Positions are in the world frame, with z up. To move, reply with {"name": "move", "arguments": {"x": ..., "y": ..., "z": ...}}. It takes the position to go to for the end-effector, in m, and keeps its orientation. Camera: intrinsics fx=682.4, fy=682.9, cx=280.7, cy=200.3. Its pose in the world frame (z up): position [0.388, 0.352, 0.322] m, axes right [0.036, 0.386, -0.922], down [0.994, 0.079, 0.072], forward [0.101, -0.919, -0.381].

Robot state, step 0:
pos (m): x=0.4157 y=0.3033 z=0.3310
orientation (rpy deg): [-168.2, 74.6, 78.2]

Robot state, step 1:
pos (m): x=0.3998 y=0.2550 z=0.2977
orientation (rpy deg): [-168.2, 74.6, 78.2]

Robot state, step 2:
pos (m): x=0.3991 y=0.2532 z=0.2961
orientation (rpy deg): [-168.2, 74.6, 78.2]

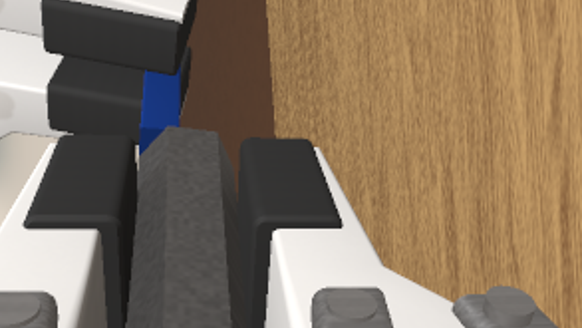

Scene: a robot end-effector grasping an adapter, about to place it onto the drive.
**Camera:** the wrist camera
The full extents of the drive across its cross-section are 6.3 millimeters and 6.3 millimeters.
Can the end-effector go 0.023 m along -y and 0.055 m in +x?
{"name": "move", "arguments": {"x": 0.4541, "y": 0.2302, "z": 0.2961}}
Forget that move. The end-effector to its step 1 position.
{"name": "move", "arguments": {"x": 0.3998, "y": 0.2550, "z": 0.2977}}
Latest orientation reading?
[-168.2, 74.6, 78.2]
